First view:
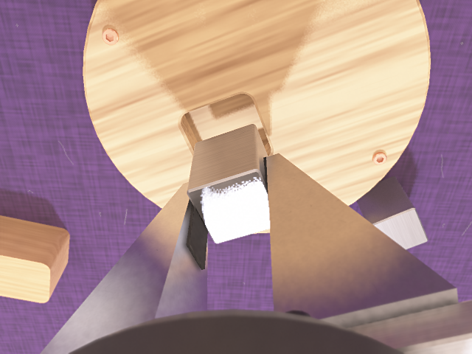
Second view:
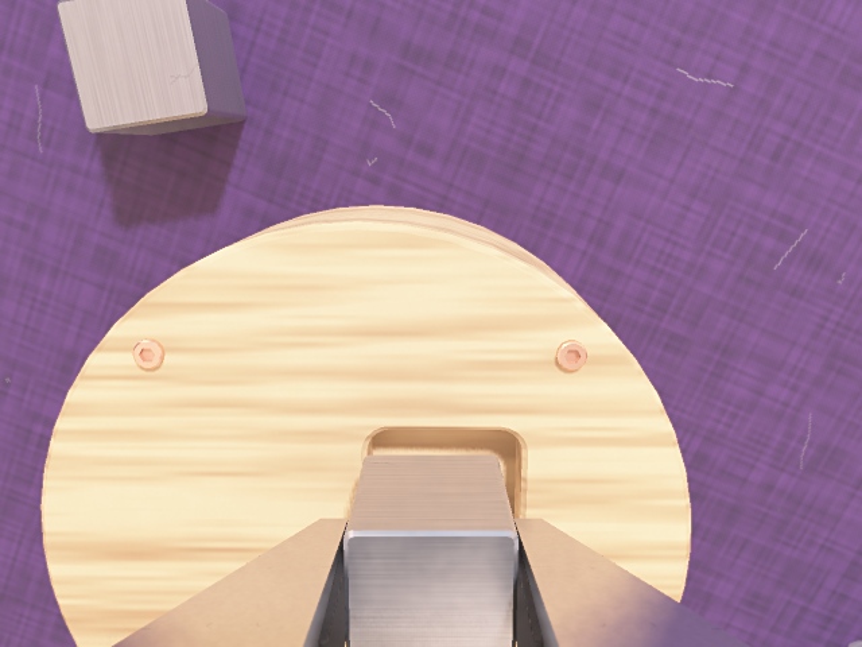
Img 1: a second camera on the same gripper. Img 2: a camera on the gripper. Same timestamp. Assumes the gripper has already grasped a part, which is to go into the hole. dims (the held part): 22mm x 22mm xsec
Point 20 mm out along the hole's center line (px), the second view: (444, 564)
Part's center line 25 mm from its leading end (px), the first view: (235, 203)
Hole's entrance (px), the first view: (226, 137)
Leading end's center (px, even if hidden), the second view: (431, 517)
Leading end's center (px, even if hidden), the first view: (235, 158)
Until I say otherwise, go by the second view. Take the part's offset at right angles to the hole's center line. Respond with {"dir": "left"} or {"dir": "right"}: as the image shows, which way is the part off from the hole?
{"dir": "left"}
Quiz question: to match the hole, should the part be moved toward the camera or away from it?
Away from it
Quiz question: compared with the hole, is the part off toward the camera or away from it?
Toward it
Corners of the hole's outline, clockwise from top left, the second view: (366, 431), (523, 432), (519, 573), (369, 572)
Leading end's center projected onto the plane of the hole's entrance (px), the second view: (431, 486)
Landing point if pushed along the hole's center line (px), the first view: (235, 143)
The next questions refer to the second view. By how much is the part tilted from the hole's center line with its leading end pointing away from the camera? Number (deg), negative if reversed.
3
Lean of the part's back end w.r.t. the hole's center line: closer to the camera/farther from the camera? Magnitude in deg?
Closer, 3°
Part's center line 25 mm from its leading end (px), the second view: (431, 599)
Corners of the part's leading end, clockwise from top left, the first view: (195, 143), (253, 124), (273, 173), (218, 190)
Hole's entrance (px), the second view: (444, 504)
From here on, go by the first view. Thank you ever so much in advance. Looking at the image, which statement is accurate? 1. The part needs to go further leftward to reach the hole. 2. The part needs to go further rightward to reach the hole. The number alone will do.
1
